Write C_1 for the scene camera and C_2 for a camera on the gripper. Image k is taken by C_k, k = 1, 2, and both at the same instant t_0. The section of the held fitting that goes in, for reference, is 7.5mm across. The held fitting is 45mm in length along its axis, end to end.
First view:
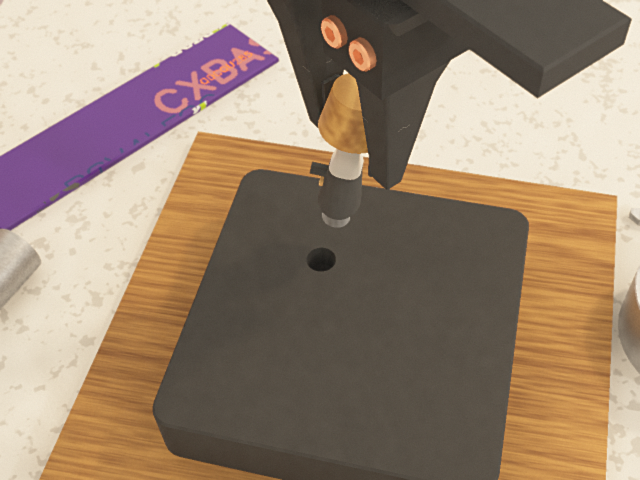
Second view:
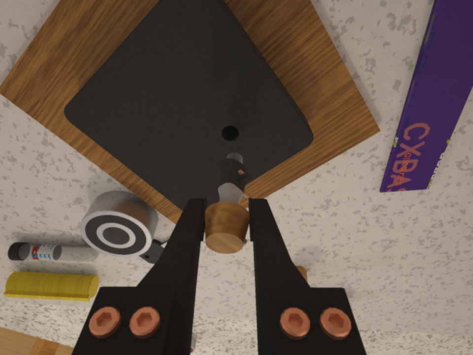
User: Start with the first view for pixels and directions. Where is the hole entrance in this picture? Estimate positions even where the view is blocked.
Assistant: [321, 259]
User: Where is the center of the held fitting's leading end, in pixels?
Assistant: [335, 217]
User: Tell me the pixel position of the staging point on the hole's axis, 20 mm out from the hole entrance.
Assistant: [318, 212]
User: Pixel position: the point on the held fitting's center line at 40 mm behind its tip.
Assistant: [357, 106]
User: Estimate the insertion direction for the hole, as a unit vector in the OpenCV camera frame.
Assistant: [0.03, 0.61, 0.79]
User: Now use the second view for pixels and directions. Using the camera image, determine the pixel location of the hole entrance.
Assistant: [230, 133]
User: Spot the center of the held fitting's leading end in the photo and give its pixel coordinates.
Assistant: [234, 158]
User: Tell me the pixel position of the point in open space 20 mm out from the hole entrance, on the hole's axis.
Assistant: [229, 156]
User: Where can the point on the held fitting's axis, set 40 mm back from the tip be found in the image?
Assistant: [225, 232]
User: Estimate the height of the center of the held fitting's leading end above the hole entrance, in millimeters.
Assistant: 11 mm
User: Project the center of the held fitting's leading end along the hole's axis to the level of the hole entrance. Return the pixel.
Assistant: [234, 146]
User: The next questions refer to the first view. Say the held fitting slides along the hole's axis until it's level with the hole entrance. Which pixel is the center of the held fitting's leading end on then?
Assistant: [336, 242]
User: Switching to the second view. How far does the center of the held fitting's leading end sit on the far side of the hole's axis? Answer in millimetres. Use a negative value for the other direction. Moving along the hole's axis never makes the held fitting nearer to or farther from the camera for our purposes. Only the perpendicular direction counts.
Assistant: 7
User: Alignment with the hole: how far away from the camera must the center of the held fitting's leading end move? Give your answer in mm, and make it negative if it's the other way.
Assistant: -7
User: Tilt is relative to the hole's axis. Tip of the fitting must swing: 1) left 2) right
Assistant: 1
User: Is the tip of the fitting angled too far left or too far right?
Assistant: Too far right
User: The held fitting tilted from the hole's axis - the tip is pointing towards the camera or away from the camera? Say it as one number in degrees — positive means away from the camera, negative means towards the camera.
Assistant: -7
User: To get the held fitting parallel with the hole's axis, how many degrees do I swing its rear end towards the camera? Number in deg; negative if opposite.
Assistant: 7
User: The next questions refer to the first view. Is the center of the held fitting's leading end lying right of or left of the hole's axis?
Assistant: right
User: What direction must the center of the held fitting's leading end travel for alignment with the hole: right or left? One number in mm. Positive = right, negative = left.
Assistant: -4
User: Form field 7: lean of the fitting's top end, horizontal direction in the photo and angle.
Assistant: Right, 8°
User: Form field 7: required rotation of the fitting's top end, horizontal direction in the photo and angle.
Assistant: Left, 8°
